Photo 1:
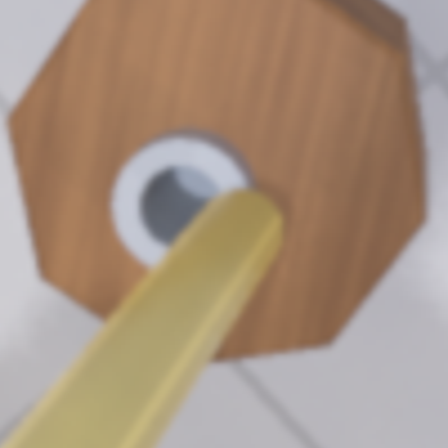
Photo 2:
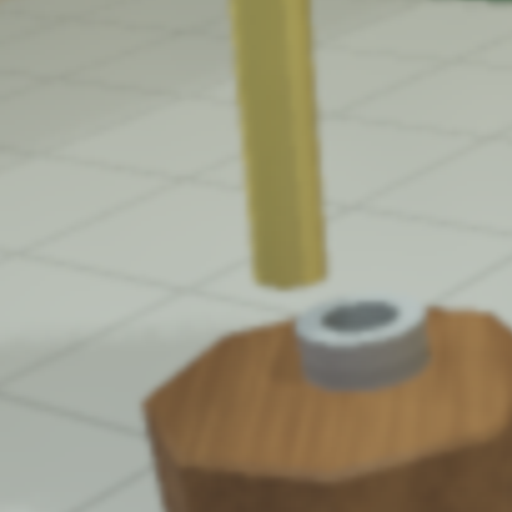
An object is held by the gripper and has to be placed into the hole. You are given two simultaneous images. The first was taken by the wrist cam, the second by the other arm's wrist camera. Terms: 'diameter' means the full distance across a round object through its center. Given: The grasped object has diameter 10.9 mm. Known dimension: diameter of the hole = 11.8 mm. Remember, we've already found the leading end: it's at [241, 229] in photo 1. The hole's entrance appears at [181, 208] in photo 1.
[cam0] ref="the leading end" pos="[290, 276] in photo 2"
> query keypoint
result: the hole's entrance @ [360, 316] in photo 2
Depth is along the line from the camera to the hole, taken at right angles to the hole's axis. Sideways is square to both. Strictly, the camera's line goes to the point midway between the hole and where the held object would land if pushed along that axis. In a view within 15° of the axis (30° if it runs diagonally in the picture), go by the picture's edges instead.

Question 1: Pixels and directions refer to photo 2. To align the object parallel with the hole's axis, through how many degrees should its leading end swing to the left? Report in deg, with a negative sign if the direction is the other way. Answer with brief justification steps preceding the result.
Leading end at [290, 276]
30 mm back along its center line: [274, 68]
If it were straight, that would be at [258, 70]
The difference has a component of 16.7 px to the right
At about 7.42 px/mm, that's 16.7 / 7.42 = 2.3 mm
Its back end leans asin(2.3 / 30) = 4° that way, so its leading end points to the left
Answer: -4
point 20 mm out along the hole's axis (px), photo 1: [157, 247]
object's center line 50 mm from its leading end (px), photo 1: [150, 353]
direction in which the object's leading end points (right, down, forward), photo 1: [0.08, -0.35, 0.94]
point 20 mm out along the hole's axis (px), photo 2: [341, 185]
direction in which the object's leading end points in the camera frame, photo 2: [0.01, 0.89, 0.45]
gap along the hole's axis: 7.6 mm
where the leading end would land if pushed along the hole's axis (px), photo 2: [298, 325]
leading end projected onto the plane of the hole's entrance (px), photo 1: [247, 215]
